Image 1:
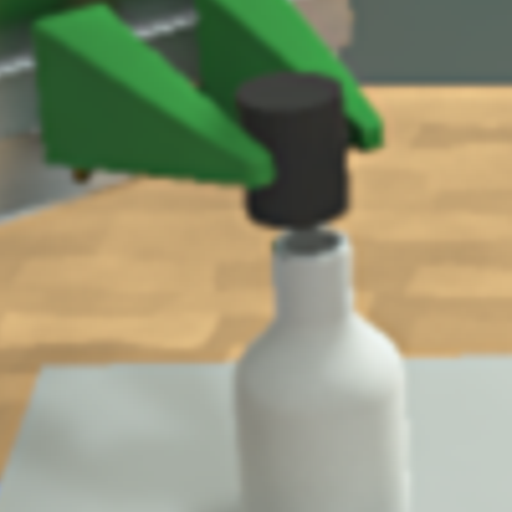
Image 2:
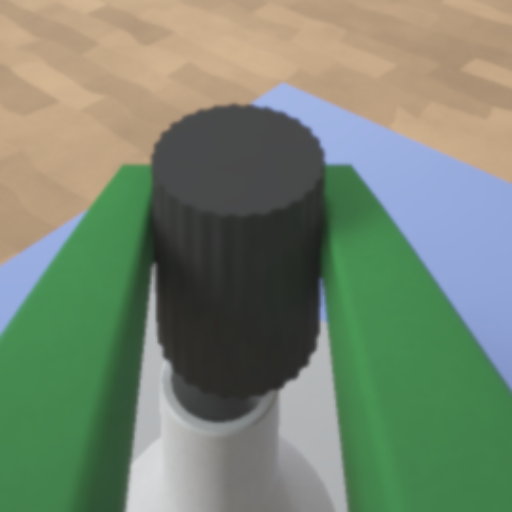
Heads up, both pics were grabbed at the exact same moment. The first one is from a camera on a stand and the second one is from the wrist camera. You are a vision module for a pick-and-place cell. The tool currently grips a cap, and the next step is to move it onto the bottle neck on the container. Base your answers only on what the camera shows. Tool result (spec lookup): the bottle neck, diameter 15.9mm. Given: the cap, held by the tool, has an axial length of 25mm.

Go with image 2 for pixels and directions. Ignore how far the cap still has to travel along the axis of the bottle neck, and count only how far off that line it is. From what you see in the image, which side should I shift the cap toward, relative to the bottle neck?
The left
